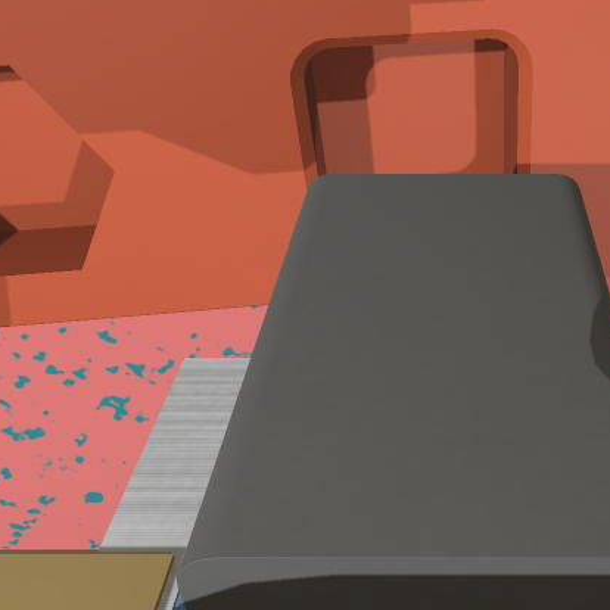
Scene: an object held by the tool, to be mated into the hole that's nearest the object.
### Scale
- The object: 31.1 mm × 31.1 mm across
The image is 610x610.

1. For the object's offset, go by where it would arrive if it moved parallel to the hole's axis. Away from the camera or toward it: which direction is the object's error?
Away from the camera.

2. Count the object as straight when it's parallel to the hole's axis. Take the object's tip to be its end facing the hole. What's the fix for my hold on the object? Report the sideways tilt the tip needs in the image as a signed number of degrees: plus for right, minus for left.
-6°

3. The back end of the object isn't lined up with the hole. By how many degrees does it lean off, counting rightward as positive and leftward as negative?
-6°

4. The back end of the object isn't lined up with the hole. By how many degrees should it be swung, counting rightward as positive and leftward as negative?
+6°

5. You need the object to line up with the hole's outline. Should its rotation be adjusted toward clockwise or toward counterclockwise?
It should be adjusted toward counterclockwise.

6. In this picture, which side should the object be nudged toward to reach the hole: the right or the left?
It should be nudged toward the left.

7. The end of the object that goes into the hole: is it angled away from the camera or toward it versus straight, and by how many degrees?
Toward the camera, 3°
